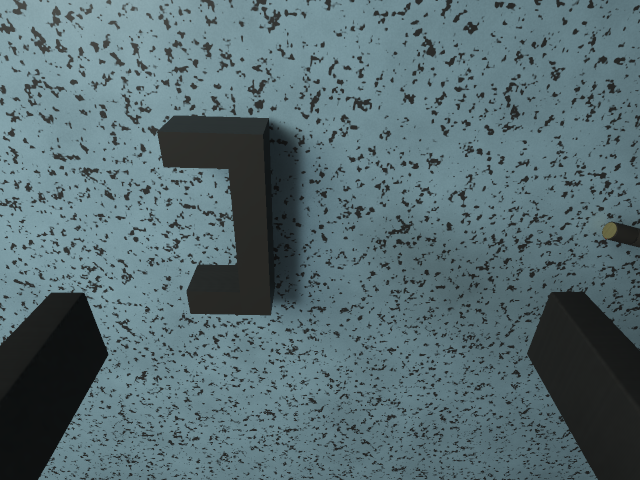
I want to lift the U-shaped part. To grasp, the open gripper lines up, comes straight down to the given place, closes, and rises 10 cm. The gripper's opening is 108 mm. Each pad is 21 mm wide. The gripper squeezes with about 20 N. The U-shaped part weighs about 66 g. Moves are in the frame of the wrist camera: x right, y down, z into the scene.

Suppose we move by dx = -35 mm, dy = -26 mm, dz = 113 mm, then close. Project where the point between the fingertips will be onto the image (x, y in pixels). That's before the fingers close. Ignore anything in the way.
[251, 231]

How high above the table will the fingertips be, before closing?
23 mm

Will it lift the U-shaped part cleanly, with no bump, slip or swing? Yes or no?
Yes

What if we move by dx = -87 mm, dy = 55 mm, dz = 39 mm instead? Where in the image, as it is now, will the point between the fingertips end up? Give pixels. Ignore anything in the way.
[63, 463]
